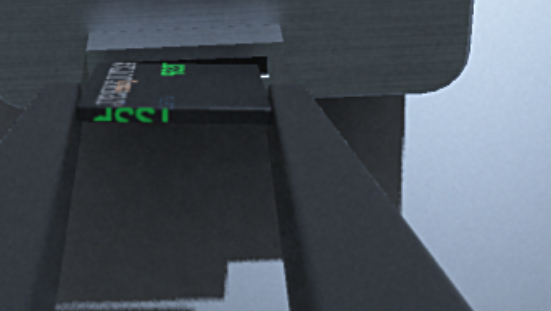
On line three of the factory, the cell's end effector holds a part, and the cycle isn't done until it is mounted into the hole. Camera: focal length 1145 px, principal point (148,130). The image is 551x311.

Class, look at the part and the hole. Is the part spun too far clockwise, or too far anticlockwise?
clockwise
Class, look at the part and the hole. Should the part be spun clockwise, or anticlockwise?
anticlockwise
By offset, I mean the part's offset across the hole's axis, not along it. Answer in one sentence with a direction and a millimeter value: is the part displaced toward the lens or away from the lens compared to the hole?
It is displaced 1.0 mm toward the lens.
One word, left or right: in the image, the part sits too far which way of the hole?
left
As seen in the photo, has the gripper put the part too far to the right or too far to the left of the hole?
It has put it too far to the left.
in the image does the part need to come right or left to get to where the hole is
right
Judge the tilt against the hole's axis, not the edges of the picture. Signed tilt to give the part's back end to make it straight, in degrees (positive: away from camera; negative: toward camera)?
+15°
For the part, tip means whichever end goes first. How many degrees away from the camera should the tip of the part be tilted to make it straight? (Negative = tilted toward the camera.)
-15°
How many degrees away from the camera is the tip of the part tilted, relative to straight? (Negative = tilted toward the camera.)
15°
